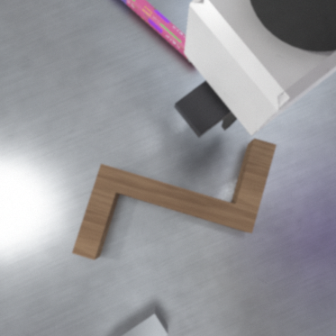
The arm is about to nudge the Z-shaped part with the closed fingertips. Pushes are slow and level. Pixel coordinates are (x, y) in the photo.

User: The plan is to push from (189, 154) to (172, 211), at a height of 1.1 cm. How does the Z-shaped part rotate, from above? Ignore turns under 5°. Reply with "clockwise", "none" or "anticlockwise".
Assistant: none
